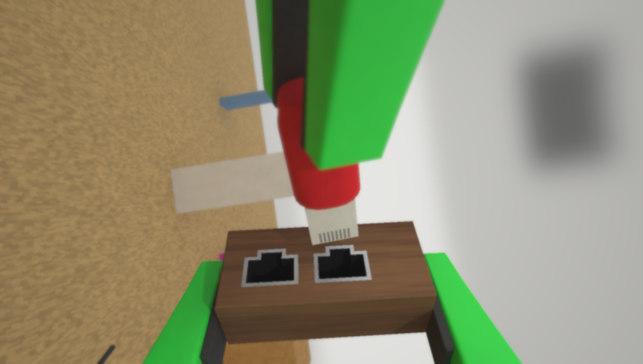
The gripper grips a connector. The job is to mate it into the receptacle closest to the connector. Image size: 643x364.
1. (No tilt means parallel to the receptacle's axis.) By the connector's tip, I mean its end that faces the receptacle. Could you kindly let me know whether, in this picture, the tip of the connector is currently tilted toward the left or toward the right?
The tip is tilted toward the right.
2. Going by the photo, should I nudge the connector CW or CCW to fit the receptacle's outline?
Nudge it 5° CW.
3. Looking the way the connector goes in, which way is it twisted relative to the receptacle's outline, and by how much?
Counterclockwise, 5°
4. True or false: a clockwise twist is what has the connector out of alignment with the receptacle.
False
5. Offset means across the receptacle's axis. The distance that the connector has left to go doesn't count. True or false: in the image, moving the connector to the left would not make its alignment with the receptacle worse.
False
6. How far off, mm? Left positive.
2.2 mm
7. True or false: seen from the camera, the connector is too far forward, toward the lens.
False
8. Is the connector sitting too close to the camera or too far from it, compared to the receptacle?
Too far
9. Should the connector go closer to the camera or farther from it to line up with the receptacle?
Closer
